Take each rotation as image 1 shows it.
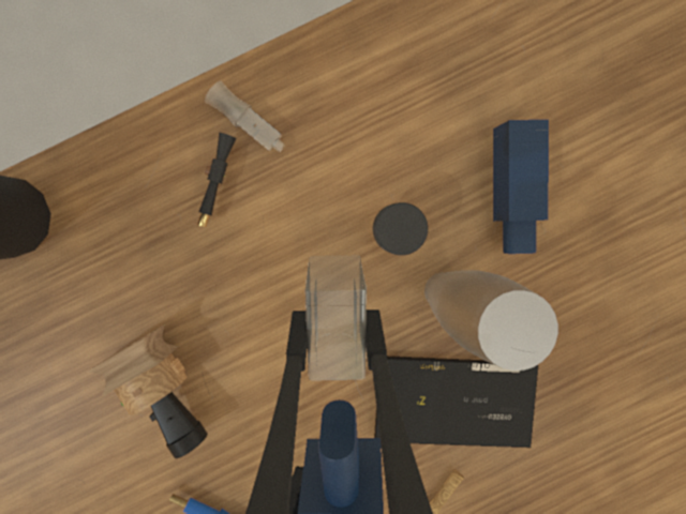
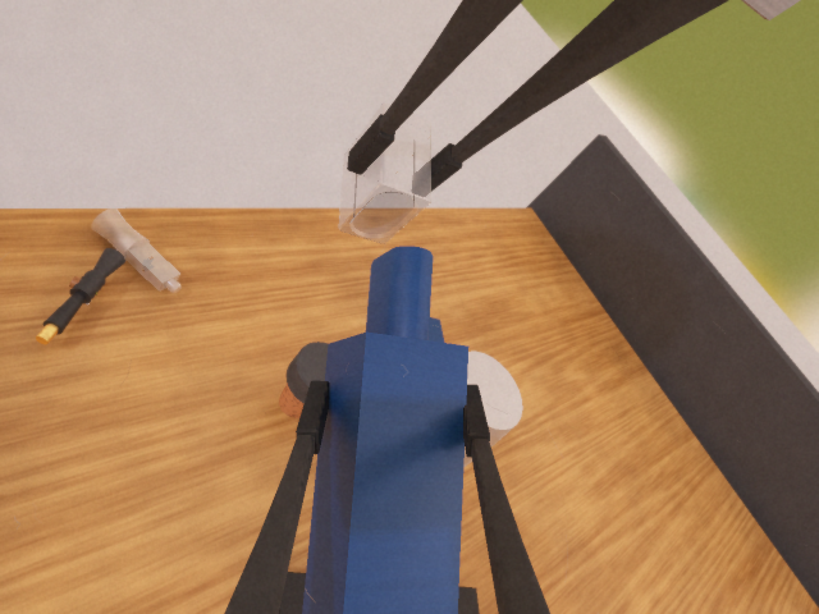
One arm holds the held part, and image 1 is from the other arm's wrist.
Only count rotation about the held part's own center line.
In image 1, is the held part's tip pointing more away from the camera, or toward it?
Toward

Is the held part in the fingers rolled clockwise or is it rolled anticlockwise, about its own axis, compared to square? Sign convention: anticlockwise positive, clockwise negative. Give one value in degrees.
25
